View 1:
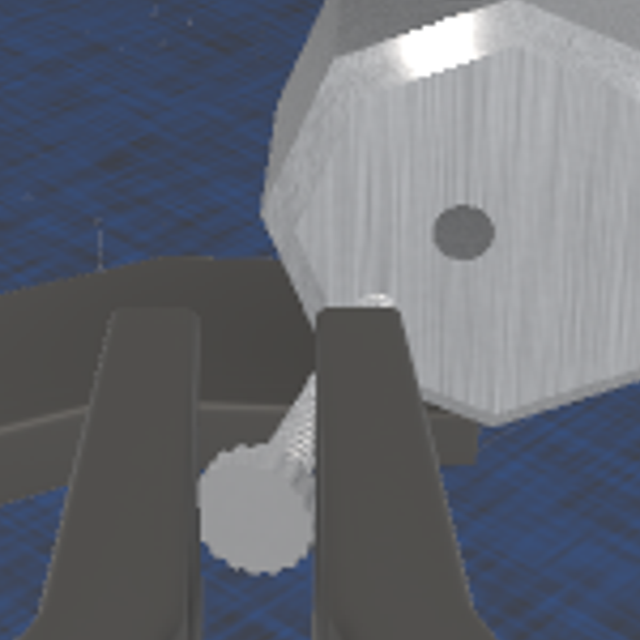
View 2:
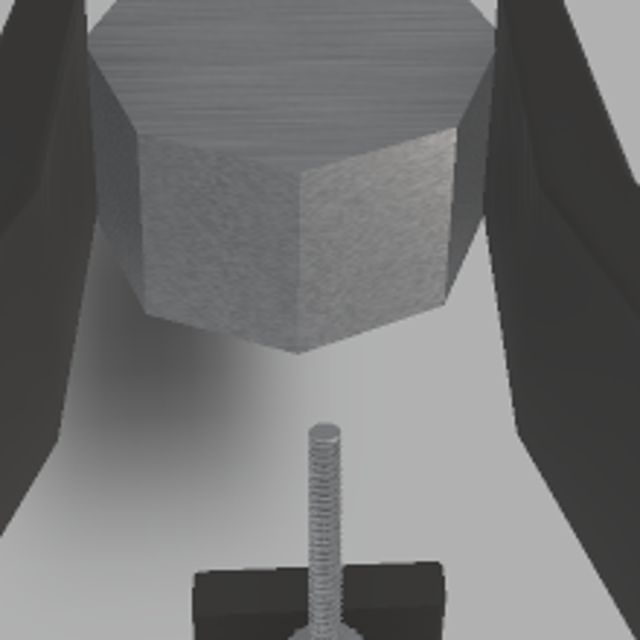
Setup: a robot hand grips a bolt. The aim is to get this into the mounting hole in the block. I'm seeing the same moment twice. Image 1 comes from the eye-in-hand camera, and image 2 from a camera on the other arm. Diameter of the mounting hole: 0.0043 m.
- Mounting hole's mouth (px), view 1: (463, 233)
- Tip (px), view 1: (380, 312)
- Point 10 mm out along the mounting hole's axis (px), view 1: (463, 303)
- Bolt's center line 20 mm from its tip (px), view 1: (279, 474)
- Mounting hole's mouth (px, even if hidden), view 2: (296, 253)
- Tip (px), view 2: (324, 431)
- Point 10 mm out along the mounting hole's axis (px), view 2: (295, 338)
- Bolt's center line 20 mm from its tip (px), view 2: (325, 621)
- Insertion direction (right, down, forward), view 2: [0.06, -0.85, -0.53]
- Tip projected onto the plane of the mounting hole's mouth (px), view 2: (328, 296)
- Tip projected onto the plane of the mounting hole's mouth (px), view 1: (386, 198)
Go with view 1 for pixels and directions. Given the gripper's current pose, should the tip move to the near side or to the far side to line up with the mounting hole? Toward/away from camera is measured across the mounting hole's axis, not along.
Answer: Far side
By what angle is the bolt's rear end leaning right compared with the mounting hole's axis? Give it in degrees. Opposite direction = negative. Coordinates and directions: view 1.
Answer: -15
